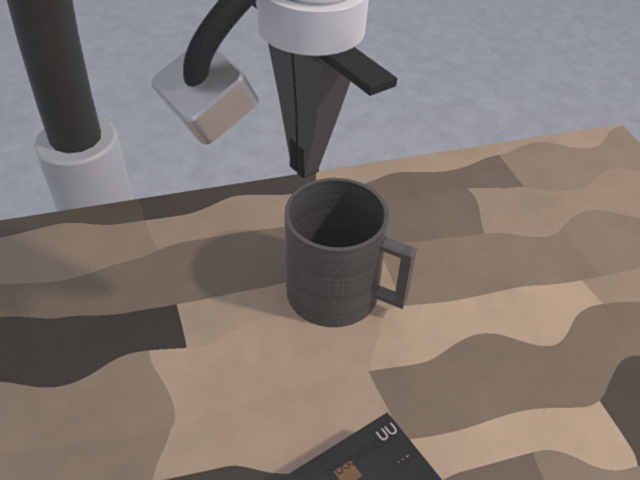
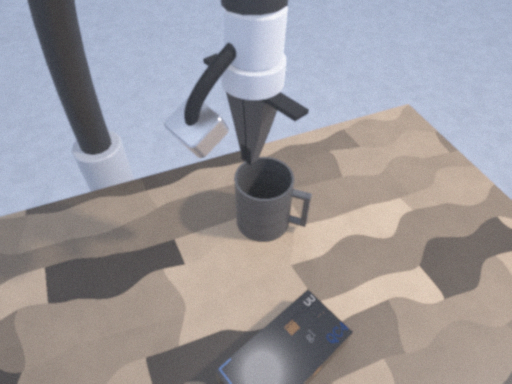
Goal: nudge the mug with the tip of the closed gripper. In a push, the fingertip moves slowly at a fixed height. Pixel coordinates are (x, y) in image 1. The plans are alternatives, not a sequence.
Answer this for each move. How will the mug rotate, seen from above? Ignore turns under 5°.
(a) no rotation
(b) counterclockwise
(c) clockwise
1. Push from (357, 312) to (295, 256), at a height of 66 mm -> c
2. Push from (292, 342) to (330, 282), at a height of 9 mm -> c
